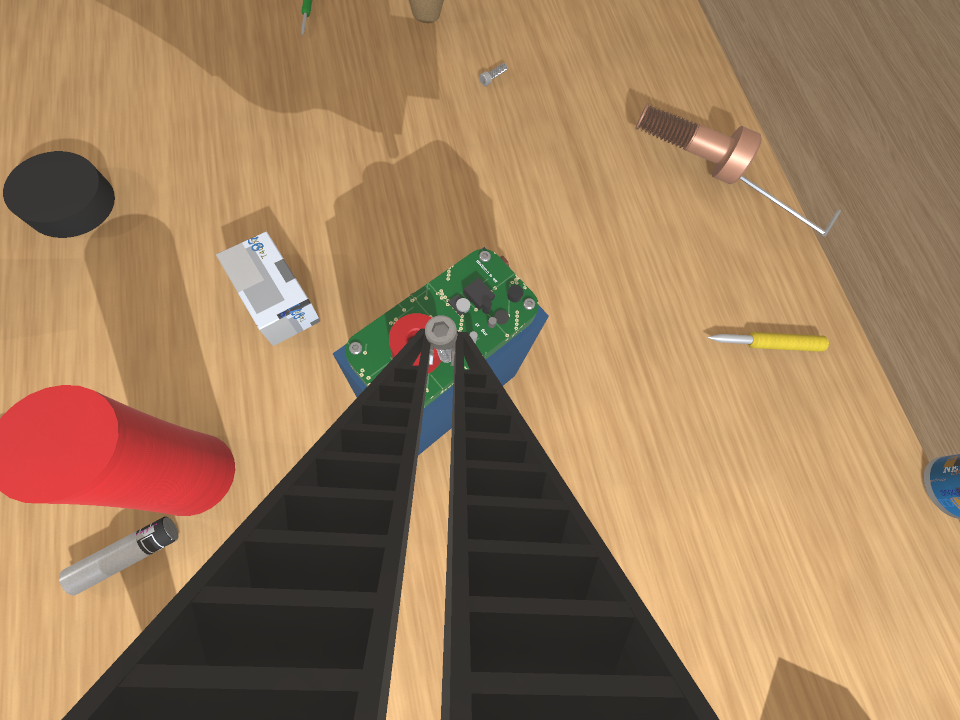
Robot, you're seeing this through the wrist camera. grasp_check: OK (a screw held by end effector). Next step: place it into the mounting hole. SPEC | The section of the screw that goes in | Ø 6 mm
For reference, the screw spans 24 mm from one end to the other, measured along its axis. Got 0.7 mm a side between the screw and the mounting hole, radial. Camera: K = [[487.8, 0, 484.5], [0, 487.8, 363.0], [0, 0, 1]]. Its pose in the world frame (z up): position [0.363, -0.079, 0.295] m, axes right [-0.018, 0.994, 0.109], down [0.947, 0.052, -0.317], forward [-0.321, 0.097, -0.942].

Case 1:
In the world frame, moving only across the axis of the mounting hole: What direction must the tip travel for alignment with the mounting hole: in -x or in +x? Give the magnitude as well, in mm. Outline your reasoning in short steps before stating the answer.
Move right ≈ -11.1 mm, along [-0.04, 1.00, 0.00]
Move away from the camera ≈ 13.4 mm, along [-1.00, -0.04, 0.00]
x: -11.1 × -0.04 + 13.4 × -1.0 = -13.0 mm
So: -x, 13.0 mm
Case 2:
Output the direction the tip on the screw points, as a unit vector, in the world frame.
[-0.04, 0.12, -0.99]
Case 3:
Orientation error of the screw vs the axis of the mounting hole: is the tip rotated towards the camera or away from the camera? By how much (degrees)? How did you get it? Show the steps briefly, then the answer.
If it were straight, the screw would be seen about 20° from end-on
It's seen about 18° from end-on
Its rear end leans 20 - 18 = 2° towards the camera, so its tip points away from the camera
So: Away, 2°
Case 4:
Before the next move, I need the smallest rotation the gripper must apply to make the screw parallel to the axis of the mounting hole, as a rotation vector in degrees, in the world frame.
[-7, -2, 0]
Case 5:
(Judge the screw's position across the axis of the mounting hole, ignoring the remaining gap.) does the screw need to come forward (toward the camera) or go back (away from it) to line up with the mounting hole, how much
back, 13.4 mm
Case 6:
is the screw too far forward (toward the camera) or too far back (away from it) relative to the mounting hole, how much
too far forward, 13.4 mm
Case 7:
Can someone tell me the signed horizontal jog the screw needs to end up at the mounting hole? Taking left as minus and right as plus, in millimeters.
-11.1 mm
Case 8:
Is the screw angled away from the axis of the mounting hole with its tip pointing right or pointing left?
Right
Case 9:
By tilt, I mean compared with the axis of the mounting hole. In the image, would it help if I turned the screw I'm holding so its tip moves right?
No
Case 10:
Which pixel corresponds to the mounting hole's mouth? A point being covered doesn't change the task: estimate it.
(416, 338)
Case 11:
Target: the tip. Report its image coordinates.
(447, 354)
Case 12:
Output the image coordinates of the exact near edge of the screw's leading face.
(447, 362)
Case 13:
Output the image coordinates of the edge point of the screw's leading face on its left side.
(438, 354)
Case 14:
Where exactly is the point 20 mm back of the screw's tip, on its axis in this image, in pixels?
(441, 334)
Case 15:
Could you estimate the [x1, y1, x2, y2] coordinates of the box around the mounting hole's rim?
[406, 329, 426, 347]
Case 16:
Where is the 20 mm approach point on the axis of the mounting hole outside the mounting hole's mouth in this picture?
(415, 317)
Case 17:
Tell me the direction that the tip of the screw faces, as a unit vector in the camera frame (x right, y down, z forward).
[0.01, 0.29, 0.96]
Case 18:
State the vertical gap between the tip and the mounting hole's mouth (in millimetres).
19.8 mm
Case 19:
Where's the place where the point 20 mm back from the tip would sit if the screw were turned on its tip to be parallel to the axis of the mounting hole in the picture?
(449, 332)
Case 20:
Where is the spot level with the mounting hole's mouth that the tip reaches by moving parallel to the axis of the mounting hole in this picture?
(445, 372)
